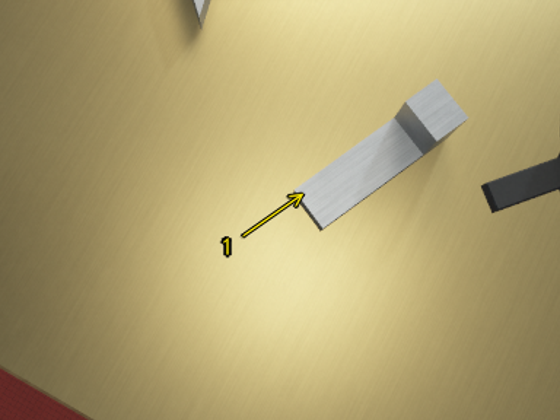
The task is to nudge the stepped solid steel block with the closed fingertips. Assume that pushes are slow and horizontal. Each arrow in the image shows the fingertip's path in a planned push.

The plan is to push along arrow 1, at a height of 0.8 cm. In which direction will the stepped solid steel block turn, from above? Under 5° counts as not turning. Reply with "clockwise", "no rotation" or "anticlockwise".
no rotation
